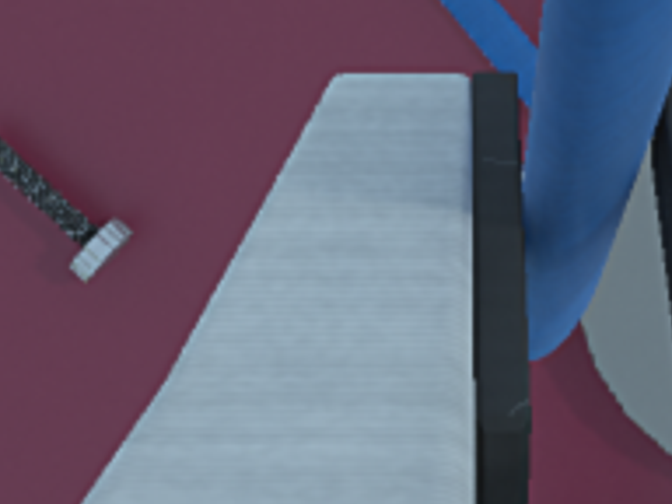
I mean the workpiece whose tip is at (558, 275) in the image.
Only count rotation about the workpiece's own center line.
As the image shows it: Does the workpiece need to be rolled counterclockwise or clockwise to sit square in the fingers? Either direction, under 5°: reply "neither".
Counterclockwise
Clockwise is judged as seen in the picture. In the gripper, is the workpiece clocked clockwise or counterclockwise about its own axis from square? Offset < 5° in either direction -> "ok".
Clockwise
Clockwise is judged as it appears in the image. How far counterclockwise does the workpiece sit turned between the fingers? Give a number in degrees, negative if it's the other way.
-26
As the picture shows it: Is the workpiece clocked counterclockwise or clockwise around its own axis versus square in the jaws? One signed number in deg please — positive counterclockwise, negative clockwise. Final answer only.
-26
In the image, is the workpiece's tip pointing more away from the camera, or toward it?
Away
